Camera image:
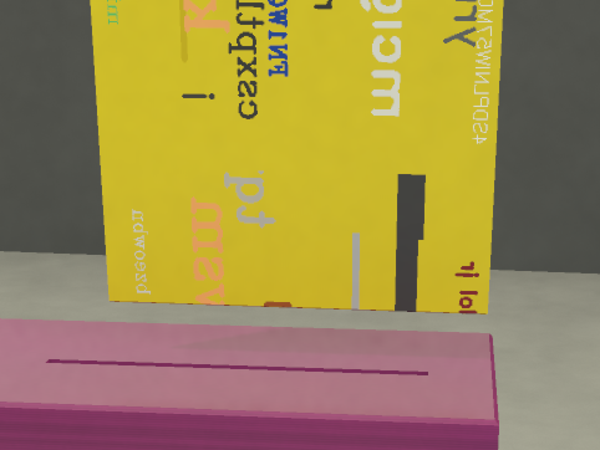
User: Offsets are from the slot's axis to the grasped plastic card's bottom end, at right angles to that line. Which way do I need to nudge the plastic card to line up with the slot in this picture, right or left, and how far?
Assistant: Left, 9 mm
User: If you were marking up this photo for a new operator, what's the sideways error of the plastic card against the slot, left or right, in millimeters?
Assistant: Right, 9 mm
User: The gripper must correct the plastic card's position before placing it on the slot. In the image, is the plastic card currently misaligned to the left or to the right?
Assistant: To the right
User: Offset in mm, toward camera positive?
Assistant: -1 mm
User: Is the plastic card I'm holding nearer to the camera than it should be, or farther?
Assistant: It's farther than it should be.
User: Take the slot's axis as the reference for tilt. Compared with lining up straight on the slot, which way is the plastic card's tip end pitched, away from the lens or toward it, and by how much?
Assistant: Away from the lens, 7.0°
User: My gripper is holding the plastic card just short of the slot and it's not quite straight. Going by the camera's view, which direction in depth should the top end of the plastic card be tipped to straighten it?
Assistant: Away from the camera
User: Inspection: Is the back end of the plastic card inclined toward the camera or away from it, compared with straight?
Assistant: The back end is inclined 7.0° toward the camera.
